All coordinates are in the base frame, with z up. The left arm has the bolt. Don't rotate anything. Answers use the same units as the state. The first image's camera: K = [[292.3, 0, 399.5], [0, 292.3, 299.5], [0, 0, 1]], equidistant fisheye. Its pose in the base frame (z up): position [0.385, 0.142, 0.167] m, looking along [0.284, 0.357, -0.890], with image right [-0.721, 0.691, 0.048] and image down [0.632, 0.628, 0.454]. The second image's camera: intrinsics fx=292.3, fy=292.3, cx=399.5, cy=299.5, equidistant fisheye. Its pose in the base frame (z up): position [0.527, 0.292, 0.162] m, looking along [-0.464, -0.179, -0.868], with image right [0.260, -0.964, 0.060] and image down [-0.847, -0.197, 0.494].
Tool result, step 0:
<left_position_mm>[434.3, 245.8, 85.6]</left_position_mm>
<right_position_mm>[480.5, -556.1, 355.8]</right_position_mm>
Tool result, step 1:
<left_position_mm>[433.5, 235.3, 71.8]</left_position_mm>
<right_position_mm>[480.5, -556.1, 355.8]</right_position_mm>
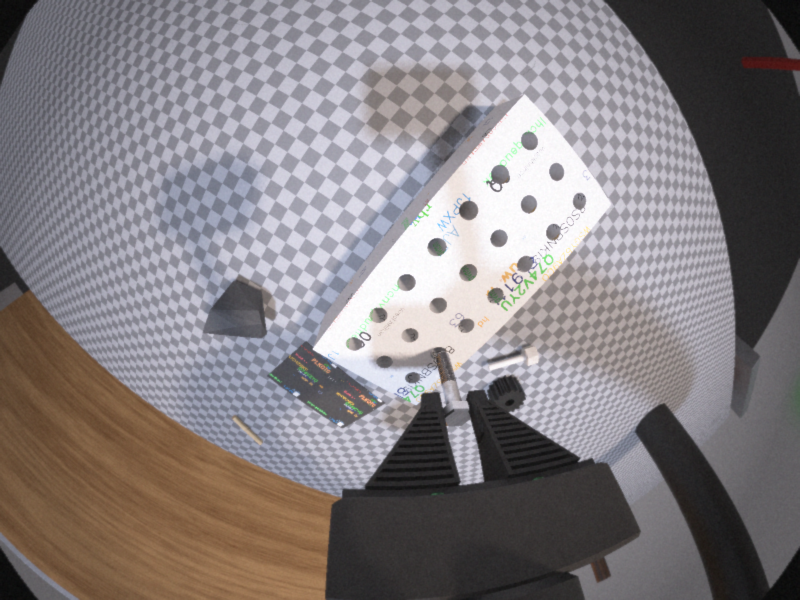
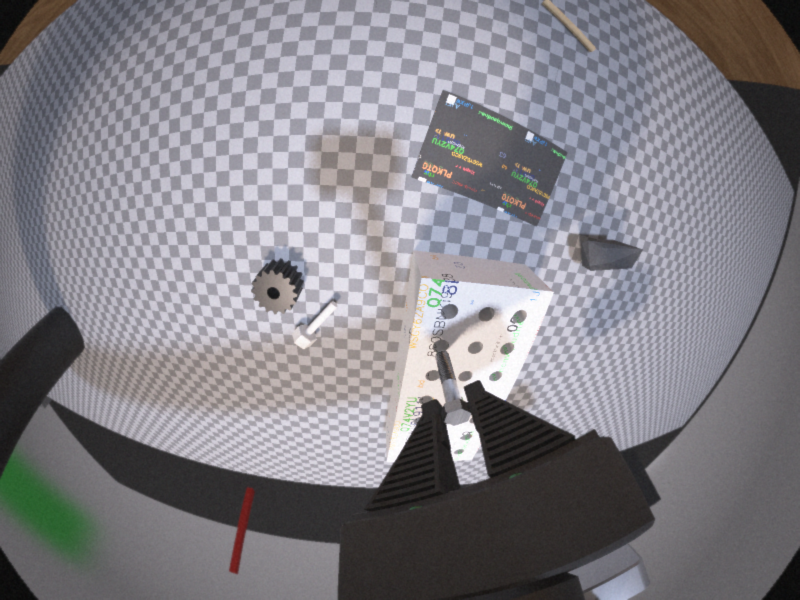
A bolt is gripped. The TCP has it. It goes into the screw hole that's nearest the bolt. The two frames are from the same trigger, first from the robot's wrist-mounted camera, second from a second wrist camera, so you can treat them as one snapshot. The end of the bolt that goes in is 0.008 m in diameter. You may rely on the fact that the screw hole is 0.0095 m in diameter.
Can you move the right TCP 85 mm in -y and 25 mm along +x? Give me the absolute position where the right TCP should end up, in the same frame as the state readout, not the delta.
[505.5, -641.1, 355.8]
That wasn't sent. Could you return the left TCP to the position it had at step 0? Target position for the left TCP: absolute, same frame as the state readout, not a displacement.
[434.3, 245.8, 85.6]
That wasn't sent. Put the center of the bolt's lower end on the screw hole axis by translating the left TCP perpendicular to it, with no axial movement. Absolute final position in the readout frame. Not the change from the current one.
[435.6, 235.8, 71.8]
